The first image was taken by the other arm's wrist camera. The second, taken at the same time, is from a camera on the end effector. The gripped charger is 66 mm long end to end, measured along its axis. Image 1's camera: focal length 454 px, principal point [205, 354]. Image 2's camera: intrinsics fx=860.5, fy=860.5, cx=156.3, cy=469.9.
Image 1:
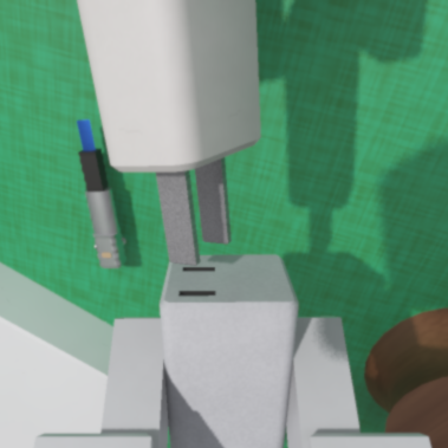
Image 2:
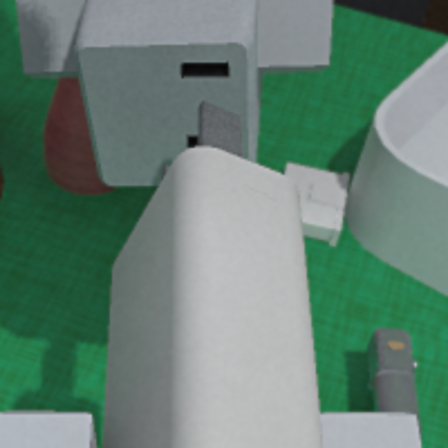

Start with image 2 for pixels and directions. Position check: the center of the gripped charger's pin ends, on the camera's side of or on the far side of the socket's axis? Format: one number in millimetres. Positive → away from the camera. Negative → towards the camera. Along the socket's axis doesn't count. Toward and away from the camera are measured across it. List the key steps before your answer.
Image 2: tip at [199, 142], socket at [207, 107]
Image 1: tip at [201, 252], socket at [198, 280]
Let g be the gap along the axis, d the offset away from image 2's camera, and s the offset to the right in image 2
s ≈ -0.4 mm
In image 2 it looks 5.1 mm out along the axis: 0.61 g + 0.79 d = 5.1
In image 1 it looks 5.7 mm out along the axis: 0.92 g + 0.38 d + 0.08 s = 5.7
Solving: g = 5.2 mm, d = 2.4 mm
Final answer: 2.4

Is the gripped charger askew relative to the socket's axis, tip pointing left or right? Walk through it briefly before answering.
Tip at [199, 142]
50 mm back along its center line: [203, 414]
If it were straight, that would be at [165, 414]
The difference has a component of 37.5 px right
At about 8.04 px/mm, that's 37.5 / 8.04 = 4.7 mm
Its tail end leans asin(4.7 / 50) = 5° that way, so its tip points left
Final answer: left

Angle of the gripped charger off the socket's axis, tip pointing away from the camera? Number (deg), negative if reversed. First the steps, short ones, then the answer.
Tip at [199, 142]
50 mm back along its center line: [203, 414]
If it were straight, that would be at [165, 414]
The difference has a component of 2.9 px towards the camera
At about 4.43 px/mm, that's 2.9 / 4.43 = 0.7 mm
Its tail end leans asin(0.7 / 50) = 1° that way, so its tip points away from the camera
Final answer: 1

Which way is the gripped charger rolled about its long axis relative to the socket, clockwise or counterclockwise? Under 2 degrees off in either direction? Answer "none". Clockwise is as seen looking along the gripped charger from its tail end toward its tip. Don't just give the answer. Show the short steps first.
Across its tip, its midline runs from [181, 135] to [218, 149]
Matched to the socket, that would run from [179, 144] to [220, 141]
So it's rolled about 30° clockwise
Final answer: clockwise
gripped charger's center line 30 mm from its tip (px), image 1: [182, 84]
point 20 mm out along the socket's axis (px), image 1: [195, 179]
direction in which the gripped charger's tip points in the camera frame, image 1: [0.11, 0.84, 0.52]
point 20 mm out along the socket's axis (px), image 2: [195, 199]
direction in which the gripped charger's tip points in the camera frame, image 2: [0.02, -0.87, 0.50]
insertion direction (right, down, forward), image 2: [0.11, -0.86, 0.49]
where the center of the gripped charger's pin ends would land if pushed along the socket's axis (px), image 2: [202, 120]
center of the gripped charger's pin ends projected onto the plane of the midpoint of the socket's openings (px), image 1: [202, 276]
